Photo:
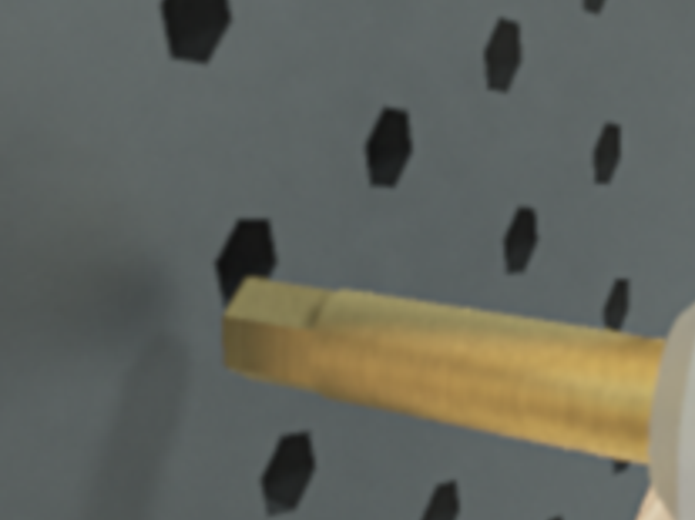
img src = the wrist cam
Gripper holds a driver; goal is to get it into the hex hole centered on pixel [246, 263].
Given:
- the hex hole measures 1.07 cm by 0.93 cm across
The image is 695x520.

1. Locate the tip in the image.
(243, 327)
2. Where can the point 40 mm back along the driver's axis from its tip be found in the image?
(669, 403)
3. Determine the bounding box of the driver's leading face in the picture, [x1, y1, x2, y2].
[221, 285, 264, 369]
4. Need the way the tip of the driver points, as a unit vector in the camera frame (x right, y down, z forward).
[-0.86, -0.10, 0.50]
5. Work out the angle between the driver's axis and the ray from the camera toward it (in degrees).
59 degrees
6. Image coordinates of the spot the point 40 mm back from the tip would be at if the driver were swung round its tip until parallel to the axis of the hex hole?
(645, 446)
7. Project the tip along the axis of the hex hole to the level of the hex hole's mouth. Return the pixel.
(185, 310)
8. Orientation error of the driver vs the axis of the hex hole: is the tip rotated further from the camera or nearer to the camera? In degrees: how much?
nearer, 5 degrees
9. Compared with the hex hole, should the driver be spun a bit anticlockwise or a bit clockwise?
anticlockwise
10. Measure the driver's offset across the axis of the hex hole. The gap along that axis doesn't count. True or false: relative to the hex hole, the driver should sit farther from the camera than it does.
True
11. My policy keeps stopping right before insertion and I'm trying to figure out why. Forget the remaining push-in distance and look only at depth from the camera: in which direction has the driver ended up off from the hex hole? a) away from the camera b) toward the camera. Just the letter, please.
b
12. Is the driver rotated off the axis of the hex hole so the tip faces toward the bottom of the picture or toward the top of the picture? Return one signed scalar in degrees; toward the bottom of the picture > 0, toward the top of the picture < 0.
5
